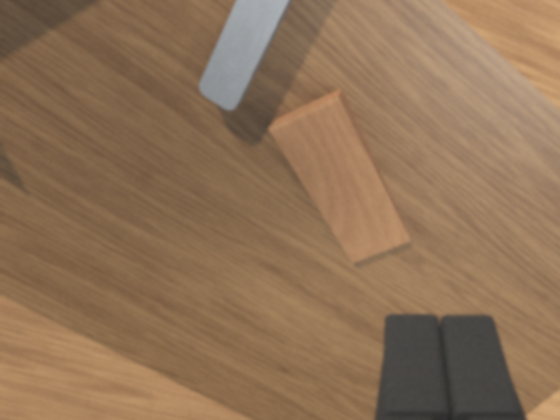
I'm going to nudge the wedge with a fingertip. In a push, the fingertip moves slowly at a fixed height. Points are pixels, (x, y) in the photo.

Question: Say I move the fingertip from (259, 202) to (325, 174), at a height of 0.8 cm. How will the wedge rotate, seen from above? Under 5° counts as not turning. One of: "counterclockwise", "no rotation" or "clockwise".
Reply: no rotation
